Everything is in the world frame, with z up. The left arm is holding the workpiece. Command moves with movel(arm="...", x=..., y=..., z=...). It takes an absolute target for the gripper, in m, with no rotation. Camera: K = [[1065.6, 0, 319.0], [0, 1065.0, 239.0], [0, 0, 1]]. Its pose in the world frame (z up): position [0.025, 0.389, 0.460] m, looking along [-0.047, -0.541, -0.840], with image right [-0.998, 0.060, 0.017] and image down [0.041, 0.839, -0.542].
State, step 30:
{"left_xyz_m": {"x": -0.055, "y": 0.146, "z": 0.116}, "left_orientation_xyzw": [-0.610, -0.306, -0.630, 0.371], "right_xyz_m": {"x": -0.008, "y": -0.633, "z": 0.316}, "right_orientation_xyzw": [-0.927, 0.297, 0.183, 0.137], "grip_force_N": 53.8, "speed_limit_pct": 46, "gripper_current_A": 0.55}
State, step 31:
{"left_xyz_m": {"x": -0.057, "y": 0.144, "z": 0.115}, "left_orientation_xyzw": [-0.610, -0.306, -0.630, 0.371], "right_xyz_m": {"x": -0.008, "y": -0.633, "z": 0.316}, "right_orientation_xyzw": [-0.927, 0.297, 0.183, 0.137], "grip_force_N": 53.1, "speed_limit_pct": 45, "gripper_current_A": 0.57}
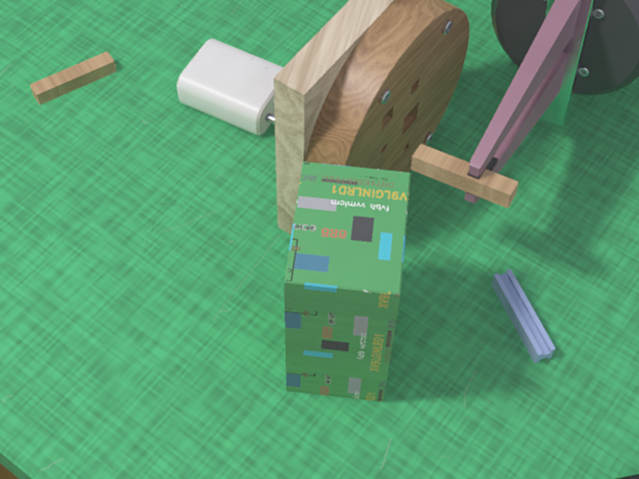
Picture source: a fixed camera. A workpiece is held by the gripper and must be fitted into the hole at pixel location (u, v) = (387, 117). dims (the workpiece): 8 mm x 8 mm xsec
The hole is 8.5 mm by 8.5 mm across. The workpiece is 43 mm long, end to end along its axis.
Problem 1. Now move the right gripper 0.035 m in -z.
movel(arm="right", x=-0.008, y=-0.633, z=0.281)
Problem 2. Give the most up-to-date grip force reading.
53.1 N
